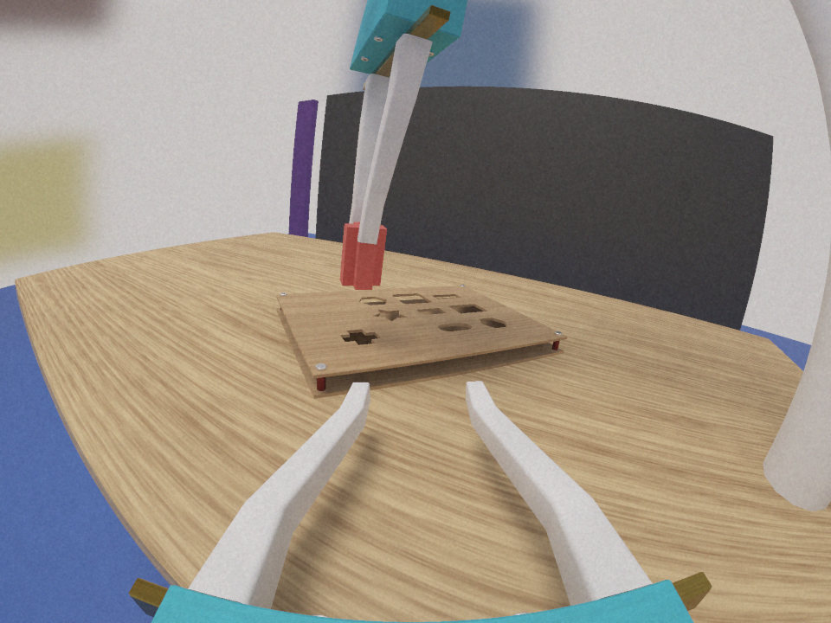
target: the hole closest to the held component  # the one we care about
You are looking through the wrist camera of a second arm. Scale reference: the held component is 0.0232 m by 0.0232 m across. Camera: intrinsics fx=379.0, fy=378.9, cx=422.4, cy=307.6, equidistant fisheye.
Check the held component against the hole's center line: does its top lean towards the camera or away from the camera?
Towards
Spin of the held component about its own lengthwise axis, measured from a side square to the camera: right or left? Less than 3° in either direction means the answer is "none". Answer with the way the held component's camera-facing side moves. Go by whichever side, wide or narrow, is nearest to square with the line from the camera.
Right
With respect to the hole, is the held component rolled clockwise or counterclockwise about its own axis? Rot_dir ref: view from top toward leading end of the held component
Clockwise
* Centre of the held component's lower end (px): [359, 282]
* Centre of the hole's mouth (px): [360, 336]
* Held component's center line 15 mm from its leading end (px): [362, 259]
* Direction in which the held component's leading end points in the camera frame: [-0.15, 0.91, 0.38]
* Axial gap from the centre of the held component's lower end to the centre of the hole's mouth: 36.8 mm
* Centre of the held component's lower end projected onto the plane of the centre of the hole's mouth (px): [357, 338]
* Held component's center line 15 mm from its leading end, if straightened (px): [361, 258]
